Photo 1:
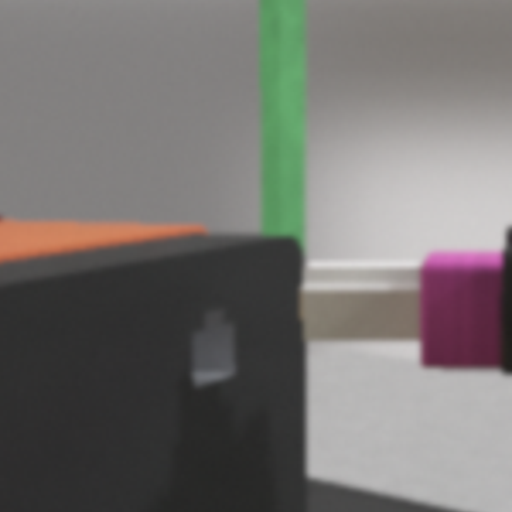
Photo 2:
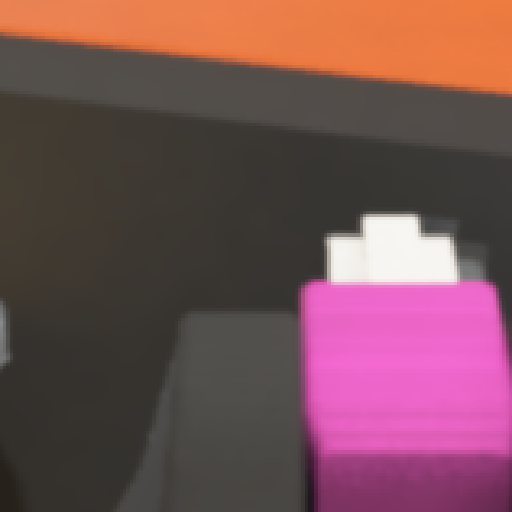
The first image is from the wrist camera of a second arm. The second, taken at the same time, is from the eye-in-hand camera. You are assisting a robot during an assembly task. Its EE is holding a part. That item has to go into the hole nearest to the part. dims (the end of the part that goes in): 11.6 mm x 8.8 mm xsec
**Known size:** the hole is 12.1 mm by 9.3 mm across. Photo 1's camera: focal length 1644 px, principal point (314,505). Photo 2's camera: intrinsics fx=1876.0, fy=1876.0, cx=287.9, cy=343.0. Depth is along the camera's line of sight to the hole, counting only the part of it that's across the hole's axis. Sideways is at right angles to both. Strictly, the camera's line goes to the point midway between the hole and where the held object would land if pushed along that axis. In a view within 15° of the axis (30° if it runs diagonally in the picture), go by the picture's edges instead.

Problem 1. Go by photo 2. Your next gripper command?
Tilt the part's tail end 15 degrees to the left and 6 degrees further from the camera, pivoting on its tip. Move the part 0.0036 m to the right and 0.0059 m further from the camera. Then guide it straight in.
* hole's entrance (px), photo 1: (214,354)
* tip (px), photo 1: (306,308)
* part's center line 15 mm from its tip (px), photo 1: (424,308)
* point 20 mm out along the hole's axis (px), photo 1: (353,362)
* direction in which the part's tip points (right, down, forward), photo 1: [-0.99, -0.02, 0.13]
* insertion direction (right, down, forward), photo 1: [-0.92, -0.09, 0.39]
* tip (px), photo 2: (388,267)
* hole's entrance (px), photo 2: (429,267)
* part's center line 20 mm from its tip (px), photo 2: (399,372)
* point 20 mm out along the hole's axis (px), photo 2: (384,360)
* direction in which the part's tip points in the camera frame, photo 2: [0.00, -0.49, 0.87]
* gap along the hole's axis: 0.0140 m
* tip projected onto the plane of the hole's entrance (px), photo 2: (420,207)
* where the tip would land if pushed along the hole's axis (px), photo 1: (209,303)
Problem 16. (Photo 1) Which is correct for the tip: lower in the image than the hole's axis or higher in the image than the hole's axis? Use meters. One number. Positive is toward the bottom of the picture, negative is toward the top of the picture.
-0.0066
